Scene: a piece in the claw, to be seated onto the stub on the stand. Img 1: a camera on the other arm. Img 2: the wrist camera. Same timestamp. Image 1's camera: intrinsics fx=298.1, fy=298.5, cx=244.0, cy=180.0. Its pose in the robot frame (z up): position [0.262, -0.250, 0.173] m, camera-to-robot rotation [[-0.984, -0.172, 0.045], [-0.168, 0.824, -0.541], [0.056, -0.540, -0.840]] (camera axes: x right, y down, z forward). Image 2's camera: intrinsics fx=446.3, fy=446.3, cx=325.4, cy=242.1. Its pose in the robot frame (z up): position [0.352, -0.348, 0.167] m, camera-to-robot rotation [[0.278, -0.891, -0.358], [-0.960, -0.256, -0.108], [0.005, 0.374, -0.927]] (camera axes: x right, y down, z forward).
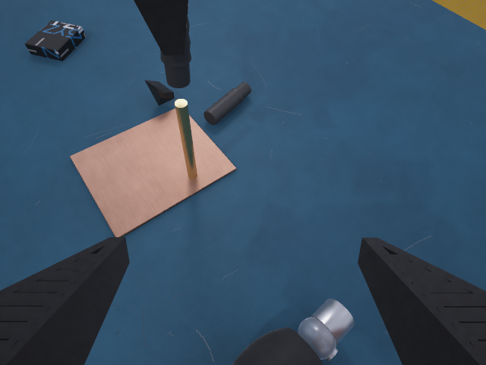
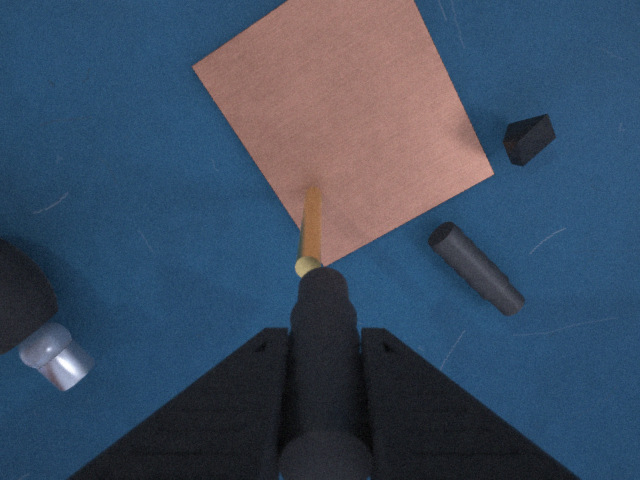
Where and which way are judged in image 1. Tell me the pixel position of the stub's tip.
(181, 103)
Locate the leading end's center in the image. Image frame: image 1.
(178, 81)
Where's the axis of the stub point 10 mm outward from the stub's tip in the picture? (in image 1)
(178, 87)
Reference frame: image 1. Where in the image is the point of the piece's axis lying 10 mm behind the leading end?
(176, 62)
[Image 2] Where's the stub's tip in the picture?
(308, 267)
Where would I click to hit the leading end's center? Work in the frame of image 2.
(323, 288)
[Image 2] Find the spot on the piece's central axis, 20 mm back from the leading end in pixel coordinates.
(324, 343)
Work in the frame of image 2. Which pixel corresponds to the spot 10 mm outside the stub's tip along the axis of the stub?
(306, 286)
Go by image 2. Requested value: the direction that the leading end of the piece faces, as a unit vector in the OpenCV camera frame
[-0.01, -0.41, 0.91]
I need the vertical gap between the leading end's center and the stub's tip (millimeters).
10
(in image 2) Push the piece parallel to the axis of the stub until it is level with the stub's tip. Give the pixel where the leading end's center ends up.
(323, 268)
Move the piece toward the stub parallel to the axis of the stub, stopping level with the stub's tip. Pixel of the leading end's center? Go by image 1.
(181, 98)
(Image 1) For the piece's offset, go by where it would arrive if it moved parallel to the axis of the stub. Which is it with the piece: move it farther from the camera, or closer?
Move it closer to the camera, 4 mm.
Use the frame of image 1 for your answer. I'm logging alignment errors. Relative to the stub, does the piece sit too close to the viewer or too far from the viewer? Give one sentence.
It sits too far from the viewer.
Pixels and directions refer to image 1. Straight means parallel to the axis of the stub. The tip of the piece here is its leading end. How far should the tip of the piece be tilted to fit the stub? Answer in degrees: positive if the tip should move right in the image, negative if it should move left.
+2°
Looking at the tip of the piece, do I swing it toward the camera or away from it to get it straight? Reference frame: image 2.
Away
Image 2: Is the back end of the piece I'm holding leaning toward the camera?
No.
